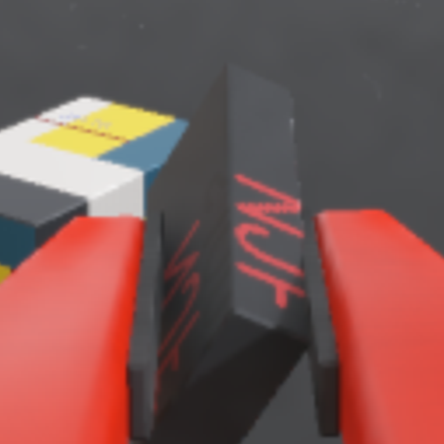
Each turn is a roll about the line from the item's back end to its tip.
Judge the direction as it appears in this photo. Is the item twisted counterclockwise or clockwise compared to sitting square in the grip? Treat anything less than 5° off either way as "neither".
Clockwise
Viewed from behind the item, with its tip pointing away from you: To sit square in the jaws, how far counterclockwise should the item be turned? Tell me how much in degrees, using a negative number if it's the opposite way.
29
